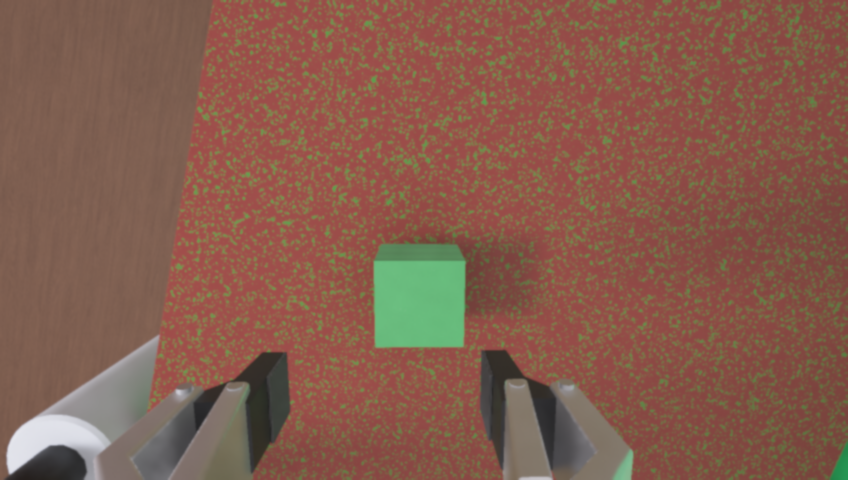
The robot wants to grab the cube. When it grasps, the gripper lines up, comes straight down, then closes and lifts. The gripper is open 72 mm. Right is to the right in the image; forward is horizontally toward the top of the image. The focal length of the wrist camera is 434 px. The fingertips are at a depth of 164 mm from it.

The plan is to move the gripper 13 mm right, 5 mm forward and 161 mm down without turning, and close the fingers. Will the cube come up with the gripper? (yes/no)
yes
